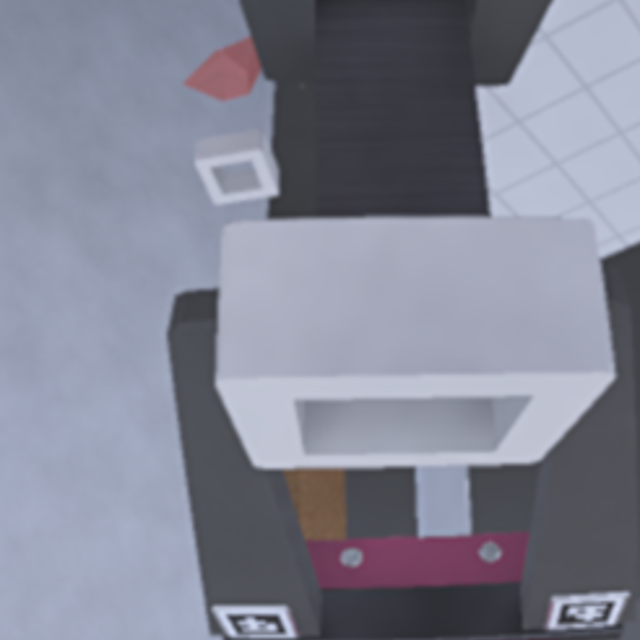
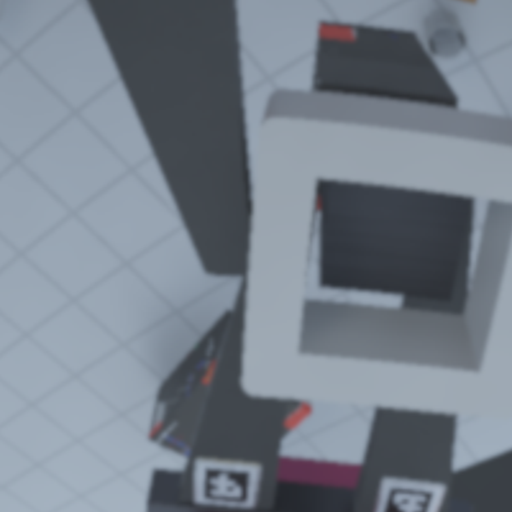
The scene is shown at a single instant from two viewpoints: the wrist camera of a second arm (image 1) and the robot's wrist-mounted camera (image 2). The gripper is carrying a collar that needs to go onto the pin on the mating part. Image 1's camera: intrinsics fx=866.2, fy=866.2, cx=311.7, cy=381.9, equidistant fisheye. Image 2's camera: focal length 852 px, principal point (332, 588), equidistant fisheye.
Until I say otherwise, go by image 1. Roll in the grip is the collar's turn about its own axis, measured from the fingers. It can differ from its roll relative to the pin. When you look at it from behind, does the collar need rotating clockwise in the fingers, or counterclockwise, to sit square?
counterclockwise
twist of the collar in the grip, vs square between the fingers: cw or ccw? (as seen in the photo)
cw
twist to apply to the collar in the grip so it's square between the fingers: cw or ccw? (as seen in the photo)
ccw
